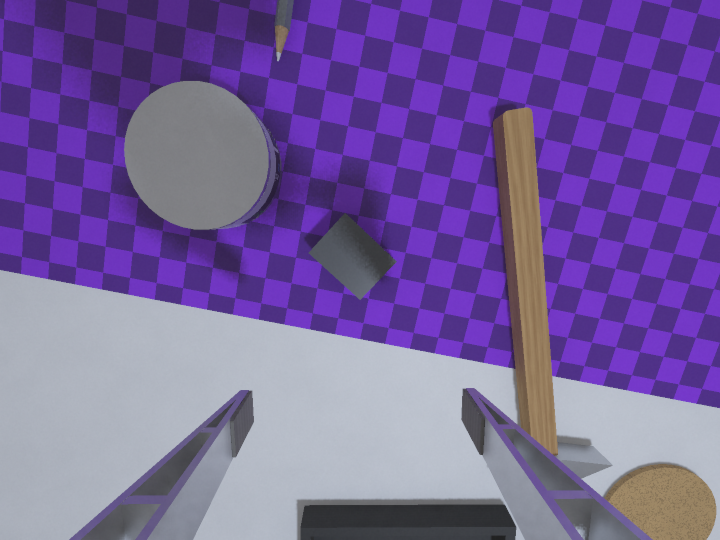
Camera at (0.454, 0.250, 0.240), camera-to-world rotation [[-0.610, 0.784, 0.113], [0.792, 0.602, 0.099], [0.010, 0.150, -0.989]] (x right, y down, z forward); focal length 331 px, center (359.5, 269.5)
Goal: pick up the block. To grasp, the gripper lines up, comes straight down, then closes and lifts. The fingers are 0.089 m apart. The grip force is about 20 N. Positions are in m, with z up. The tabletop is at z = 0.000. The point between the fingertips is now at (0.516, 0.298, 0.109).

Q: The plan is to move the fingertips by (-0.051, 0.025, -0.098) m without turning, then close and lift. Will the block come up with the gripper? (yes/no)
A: no
